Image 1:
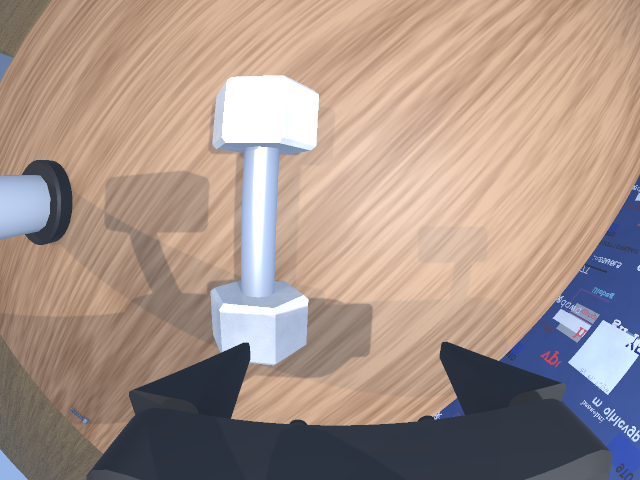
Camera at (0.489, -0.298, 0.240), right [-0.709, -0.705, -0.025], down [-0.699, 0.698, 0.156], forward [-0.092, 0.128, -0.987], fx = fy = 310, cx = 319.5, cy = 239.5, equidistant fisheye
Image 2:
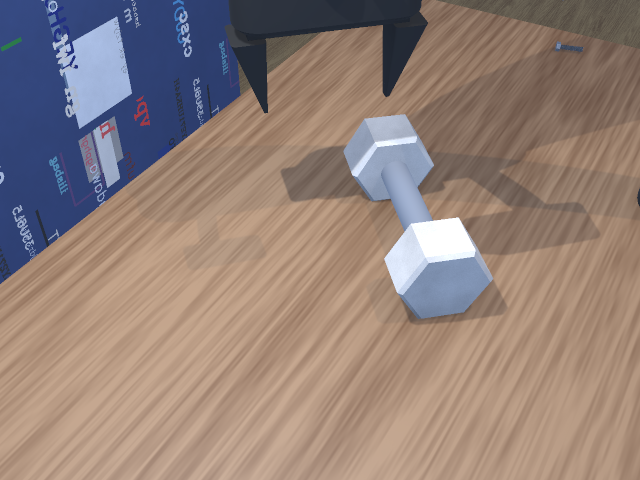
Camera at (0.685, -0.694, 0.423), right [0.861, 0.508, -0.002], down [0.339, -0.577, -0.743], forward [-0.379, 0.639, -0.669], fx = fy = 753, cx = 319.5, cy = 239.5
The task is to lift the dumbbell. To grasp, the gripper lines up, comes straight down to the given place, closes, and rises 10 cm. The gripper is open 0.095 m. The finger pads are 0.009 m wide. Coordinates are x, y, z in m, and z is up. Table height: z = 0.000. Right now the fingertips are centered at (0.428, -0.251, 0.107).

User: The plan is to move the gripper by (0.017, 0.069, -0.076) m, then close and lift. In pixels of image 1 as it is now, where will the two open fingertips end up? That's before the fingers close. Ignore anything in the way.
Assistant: (202, 339) and (321, 346)

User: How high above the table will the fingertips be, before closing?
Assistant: 0.031 m

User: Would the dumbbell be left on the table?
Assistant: Yes.

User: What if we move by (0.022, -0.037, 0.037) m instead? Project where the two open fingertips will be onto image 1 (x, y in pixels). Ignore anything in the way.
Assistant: (244, 297) and (510, 293)

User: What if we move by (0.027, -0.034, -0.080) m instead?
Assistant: (281, 239) and (415, 240)

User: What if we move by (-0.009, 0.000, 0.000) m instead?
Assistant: (262, 361) and (449, 358)

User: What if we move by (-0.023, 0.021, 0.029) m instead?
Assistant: (247, 435) and (451, 431)

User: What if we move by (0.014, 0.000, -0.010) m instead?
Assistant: (234, 323) and (418, 325)

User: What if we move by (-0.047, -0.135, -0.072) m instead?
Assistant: (457, 213) and (556, 217)

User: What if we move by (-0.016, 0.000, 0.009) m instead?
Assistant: (270, 380) and (462, 374)

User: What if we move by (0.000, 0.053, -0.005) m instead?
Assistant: (197, 395) and (362, 405)
